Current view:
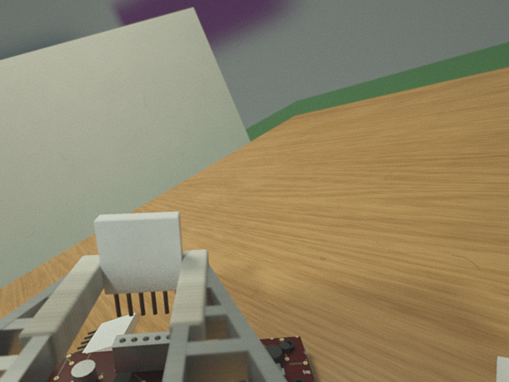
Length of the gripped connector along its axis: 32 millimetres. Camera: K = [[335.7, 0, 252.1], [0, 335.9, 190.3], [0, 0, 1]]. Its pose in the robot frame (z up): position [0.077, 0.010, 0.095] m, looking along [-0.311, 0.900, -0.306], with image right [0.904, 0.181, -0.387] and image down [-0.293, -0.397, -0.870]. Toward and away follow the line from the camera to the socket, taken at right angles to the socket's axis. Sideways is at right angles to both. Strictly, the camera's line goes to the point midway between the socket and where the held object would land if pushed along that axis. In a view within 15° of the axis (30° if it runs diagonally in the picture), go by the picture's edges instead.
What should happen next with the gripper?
It's lined up and straight, so push it straight in.
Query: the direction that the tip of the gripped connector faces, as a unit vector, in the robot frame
[-0.37, -0.12, -0.92]
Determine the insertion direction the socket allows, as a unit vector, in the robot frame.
[-0.37, -0.12, -0.92]
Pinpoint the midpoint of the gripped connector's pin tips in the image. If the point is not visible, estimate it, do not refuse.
[149, 314]
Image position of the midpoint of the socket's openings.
[152, 338]
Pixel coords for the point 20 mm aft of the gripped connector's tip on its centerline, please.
[142, 254]
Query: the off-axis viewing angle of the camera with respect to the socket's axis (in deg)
51
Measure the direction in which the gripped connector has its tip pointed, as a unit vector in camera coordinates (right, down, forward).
[0.01, 0.96, 0.29]
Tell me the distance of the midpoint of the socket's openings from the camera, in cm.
11.7 cm
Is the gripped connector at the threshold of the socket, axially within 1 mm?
No
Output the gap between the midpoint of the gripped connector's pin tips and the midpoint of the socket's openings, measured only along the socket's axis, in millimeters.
8.8
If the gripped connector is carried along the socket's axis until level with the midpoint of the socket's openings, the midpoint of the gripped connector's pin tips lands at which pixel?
[152, 338]
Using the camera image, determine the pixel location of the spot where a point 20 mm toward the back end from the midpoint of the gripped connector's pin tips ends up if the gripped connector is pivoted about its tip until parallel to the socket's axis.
[142, 254]
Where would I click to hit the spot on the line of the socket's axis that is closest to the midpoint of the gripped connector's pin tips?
[149, 314]
